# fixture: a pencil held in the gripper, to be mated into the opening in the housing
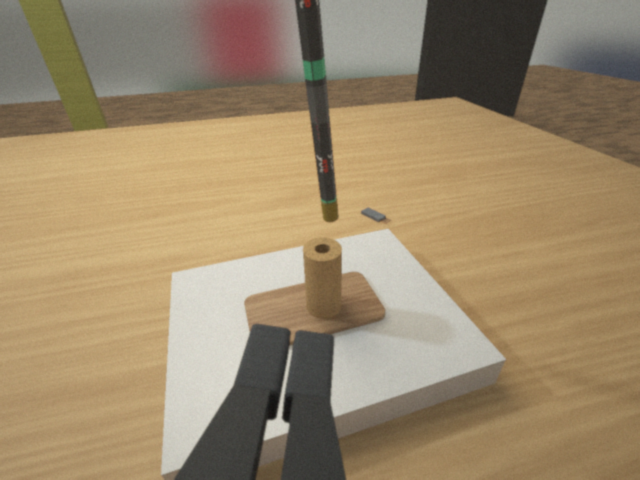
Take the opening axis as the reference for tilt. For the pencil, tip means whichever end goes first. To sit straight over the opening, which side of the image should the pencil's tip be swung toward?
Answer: Left
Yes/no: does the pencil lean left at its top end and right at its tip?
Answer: yes
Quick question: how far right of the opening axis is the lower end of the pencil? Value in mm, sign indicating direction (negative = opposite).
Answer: 5
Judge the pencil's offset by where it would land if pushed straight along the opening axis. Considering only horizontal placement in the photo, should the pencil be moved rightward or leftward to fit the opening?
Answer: It should be moved leftward.
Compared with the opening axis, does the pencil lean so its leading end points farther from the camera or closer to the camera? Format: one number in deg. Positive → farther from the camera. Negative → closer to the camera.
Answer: 9
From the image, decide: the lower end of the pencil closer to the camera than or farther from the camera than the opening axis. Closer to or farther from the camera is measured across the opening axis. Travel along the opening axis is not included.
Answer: farther
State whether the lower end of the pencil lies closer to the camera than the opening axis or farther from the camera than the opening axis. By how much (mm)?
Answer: farther, 2 mm
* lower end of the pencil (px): (330, 218)
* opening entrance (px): (322, 248)
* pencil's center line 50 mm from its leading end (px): (321, 128)
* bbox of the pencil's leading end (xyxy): [324, 214, 337, 222]
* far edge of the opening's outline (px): (322, 243)
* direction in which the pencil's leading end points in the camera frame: [0.10, 0.72, 0.69]
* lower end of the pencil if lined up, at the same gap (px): (321, 220)
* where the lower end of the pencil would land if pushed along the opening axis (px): (331, 246)
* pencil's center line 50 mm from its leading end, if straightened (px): (330, 120)
